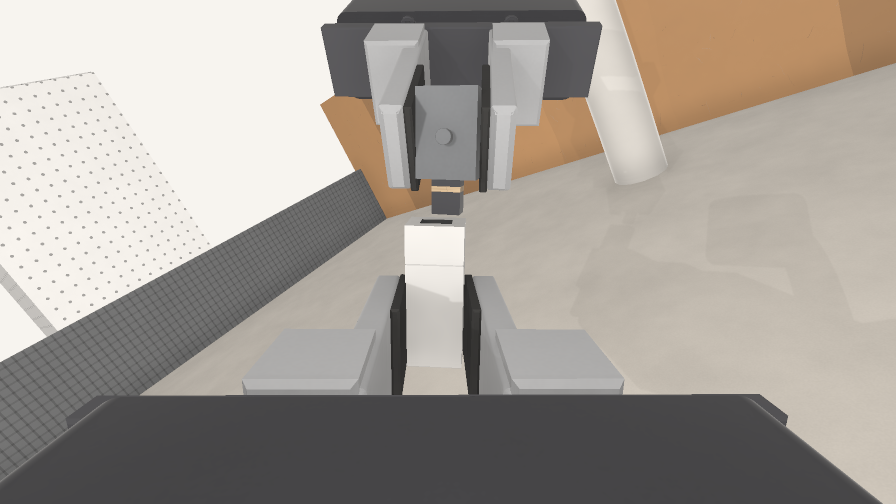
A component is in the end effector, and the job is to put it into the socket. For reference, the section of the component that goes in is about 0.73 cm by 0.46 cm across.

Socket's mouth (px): (436, 221)
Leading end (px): (447, 213)
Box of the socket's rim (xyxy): [419, 219, 452, 224]
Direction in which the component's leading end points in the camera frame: [-0.01, 0.97, 0.25]
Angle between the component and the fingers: 61 degrees
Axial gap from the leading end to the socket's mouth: 2 mm
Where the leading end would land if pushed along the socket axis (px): (447, 221)
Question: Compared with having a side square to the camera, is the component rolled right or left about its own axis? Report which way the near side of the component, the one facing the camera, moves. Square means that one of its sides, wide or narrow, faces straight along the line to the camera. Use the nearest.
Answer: Left
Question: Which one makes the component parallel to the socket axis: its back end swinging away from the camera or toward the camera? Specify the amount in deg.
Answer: Toward, 1 degree
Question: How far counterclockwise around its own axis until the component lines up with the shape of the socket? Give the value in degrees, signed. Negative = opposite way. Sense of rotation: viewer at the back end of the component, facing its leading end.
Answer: 9
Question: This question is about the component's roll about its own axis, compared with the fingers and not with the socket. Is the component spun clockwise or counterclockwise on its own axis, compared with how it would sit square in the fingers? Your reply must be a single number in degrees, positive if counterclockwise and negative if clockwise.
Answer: -9
